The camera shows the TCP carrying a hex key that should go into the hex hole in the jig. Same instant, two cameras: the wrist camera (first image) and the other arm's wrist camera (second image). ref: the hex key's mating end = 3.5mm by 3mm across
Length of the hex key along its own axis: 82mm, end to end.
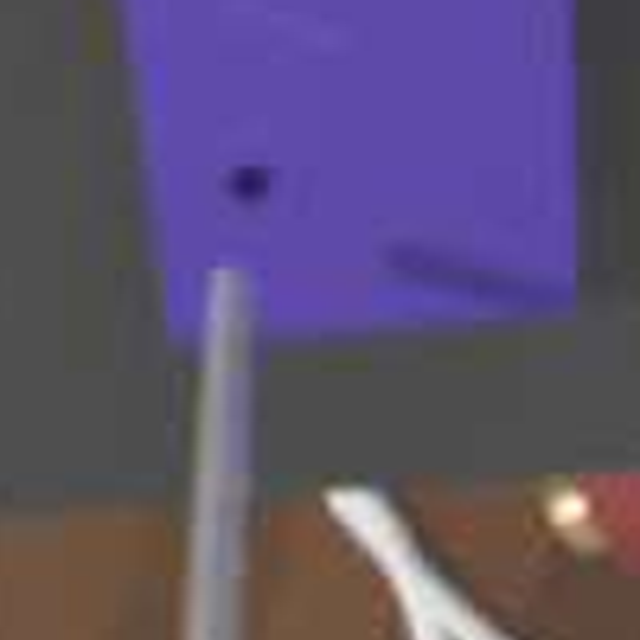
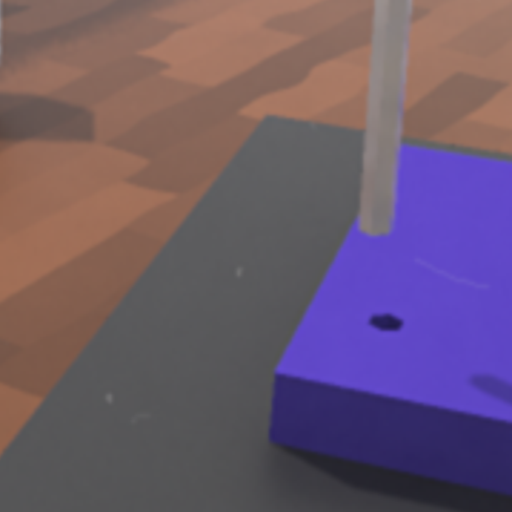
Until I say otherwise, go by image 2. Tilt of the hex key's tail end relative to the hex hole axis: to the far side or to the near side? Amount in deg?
far side, 2°
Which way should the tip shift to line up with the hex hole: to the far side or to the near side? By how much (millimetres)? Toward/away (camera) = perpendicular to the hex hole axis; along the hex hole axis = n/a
far side, 2 mm
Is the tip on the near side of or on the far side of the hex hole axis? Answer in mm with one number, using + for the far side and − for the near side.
-2
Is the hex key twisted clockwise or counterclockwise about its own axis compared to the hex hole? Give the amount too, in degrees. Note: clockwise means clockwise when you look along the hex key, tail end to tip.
Can't tell exactly from this view: probably between 33° clockwise and 4° counterclockwise. I'd look again from closer, or from another side.
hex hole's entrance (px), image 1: (252, 184)
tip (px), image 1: (232, 284)
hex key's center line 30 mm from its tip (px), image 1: (217, 549)
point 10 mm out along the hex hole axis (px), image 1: (255, 255)
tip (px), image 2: (375, 230)
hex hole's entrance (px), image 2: (385, 322)
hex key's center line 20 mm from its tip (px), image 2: (391, 32)
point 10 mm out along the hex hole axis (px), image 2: (397, 234)
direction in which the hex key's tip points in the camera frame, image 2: [-0.01, 0.91, 0.42]
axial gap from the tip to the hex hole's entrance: 11 mm
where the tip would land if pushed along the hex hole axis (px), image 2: (363, 326)
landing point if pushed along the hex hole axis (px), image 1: (229, 206)
